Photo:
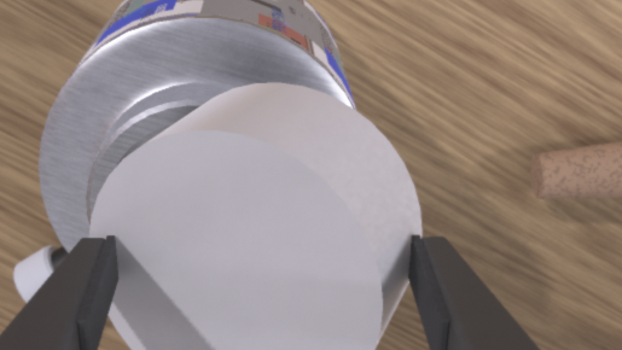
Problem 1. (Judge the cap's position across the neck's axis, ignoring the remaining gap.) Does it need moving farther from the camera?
Yes.
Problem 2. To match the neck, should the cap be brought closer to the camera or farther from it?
Farther
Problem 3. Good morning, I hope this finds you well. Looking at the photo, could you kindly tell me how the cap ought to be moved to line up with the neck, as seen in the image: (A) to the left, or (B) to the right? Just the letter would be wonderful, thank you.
A
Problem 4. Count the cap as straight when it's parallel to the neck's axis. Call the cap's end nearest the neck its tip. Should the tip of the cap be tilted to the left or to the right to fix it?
The tip should be tilted to the left.
